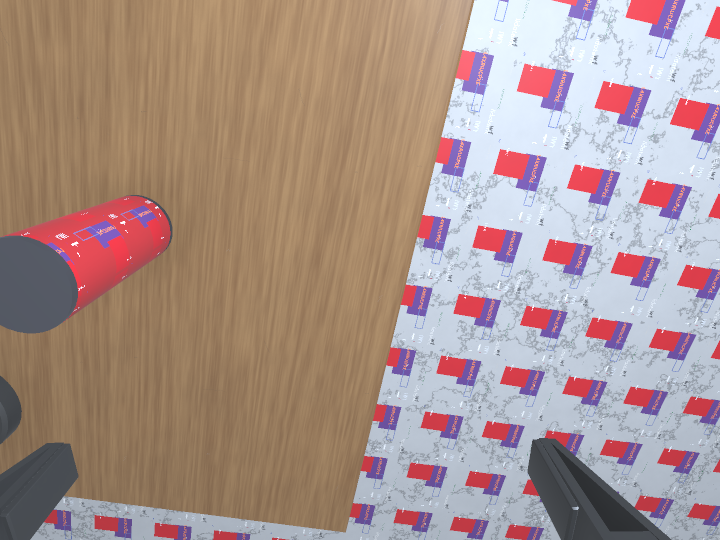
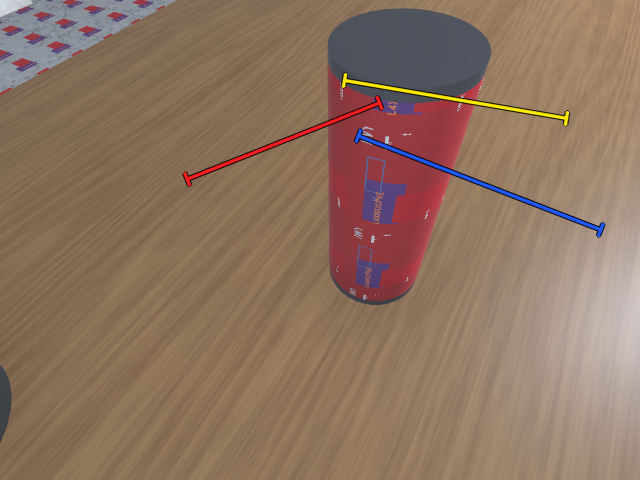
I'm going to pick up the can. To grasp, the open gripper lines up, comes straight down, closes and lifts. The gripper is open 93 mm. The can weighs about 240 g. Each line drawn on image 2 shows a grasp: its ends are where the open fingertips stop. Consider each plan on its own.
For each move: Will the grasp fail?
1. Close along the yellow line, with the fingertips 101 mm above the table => Yes.
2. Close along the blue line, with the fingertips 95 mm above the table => Yes.
